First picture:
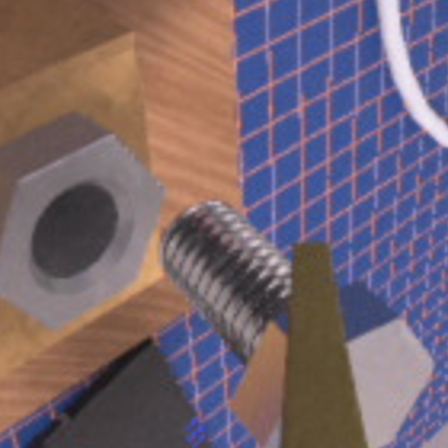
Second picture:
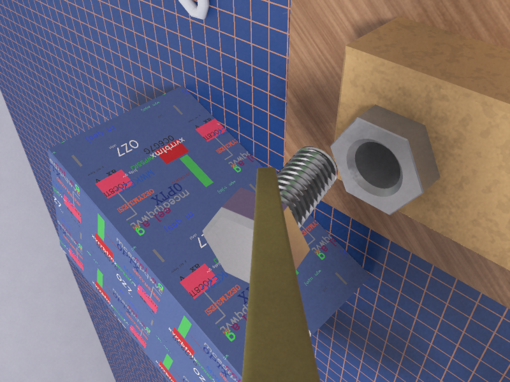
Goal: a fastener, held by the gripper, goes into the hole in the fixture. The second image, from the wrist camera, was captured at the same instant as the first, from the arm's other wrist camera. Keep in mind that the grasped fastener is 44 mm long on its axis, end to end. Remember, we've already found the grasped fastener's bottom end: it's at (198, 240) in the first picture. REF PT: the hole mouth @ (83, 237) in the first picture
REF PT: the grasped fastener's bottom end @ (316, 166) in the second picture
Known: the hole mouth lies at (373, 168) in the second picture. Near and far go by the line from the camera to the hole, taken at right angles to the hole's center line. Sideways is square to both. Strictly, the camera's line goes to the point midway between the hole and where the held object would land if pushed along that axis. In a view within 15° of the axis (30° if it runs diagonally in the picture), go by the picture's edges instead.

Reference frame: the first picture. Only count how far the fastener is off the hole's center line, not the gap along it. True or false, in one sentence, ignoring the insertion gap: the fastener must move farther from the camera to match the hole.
False, it must not move farther from the camera.
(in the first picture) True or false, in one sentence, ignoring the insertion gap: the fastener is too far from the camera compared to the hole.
True, it is too far from the camera.
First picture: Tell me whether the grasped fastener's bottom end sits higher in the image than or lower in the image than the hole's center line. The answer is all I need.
Higher
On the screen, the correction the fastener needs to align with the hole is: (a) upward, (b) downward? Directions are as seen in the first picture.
(b) downward
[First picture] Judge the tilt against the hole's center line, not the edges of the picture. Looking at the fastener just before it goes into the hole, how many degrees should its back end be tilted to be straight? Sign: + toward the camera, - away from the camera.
-7.1°
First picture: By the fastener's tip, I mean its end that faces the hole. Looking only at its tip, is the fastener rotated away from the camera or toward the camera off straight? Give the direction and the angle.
Away from the camera, 7.1°
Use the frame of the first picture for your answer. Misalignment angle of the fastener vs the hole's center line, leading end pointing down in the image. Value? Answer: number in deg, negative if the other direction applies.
-10.3
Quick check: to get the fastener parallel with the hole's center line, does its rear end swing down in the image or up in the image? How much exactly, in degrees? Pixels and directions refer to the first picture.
10.3° up
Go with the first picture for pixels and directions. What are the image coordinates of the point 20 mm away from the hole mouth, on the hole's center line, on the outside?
(163, 293)
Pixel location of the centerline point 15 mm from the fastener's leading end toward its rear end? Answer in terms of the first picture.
(246, 291)
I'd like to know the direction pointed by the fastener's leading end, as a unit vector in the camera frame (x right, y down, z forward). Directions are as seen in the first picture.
[-0.55, -0.55, 0.63]
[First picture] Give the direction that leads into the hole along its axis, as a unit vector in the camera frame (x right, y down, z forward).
[-0.72, -0.46, 0.53]
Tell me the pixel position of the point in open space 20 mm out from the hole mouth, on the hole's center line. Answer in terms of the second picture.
(336, 198)
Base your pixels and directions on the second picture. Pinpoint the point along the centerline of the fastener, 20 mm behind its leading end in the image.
(286, 201)
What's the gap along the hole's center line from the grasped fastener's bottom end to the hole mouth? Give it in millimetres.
13 mm
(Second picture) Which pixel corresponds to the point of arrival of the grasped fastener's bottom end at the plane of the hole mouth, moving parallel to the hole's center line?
(340, 148)
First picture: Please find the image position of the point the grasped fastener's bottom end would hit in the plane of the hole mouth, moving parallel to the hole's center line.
(147, 207)
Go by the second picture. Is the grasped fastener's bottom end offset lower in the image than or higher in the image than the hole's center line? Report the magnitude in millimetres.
12 mm higher
